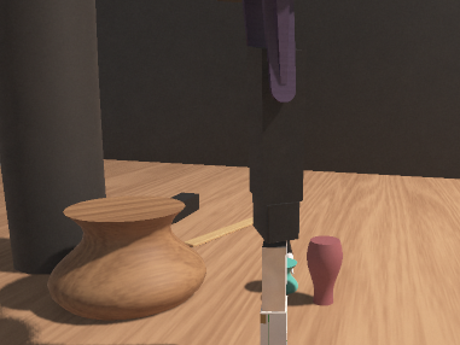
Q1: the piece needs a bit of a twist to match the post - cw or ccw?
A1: cw
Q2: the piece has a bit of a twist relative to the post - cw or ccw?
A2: ccw
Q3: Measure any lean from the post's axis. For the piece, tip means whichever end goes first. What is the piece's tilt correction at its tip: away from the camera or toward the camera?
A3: The tip needs 7° toward the camera.
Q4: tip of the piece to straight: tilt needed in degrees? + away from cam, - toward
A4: -7°
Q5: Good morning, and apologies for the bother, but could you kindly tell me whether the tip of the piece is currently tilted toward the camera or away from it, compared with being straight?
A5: Away
